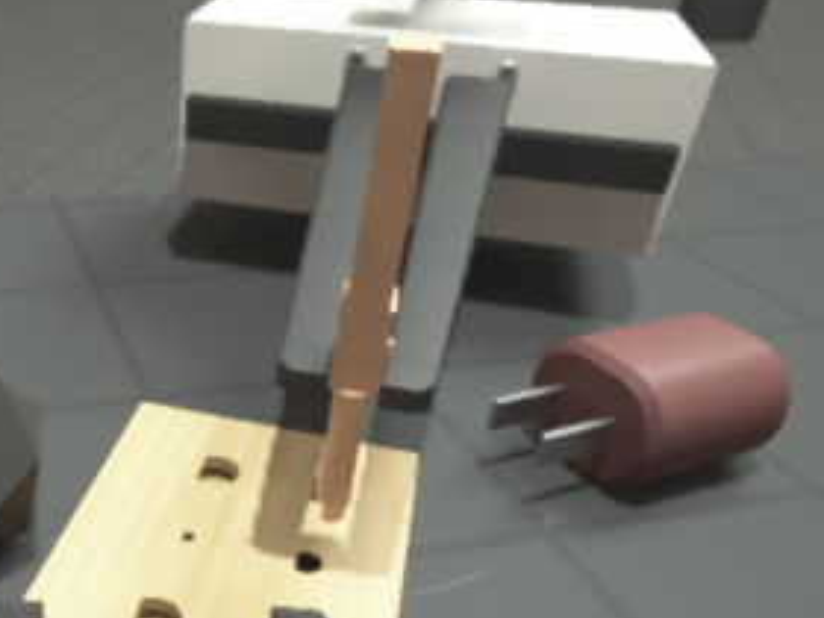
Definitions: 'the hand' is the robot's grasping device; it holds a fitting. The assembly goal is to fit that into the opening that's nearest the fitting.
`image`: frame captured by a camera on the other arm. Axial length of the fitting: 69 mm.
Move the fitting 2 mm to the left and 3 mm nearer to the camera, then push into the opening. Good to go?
Not yet. Swing the fitting's top 2° further from the camera, pivoting on its tip. Turn it 3° clockwise, as seen from its top. Then make that move, and slide it straight in.
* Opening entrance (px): (306, 562)
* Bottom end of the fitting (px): (329, 514)
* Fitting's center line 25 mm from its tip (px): (354, 378)
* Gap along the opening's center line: 8 mm
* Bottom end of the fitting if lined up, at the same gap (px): (313, 522)
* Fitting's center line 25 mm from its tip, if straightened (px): (355, 375)
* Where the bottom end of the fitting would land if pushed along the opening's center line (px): (322, 554)
